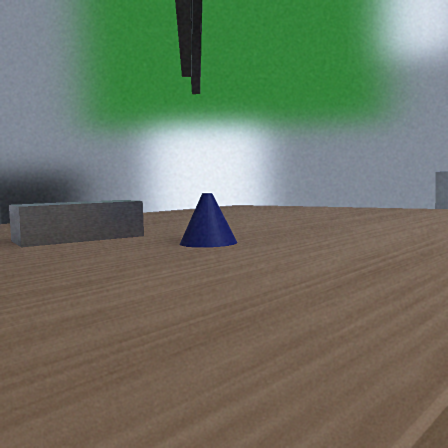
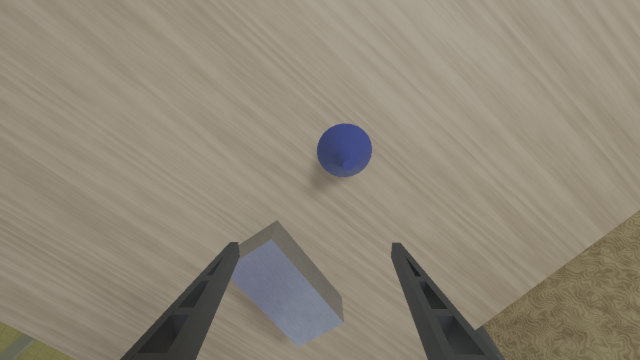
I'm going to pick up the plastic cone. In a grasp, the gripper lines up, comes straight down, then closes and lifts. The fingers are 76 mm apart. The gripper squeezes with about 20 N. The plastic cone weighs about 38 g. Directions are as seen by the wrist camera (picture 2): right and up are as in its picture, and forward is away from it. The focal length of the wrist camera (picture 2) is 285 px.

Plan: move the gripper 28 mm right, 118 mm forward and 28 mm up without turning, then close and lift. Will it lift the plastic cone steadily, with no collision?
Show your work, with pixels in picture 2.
Open fingertips: (306, 186) and (390, 187)
Their height above the table: 28 mm
Way in: clear.
Between the pads: nothing. They close 9 mm to the side of it.
Answer: No

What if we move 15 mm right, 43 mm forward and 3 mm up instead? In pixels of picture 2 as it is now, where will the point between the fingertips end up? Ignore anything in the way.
(338, 228)

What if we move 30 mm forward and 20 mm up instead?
(316, 204)
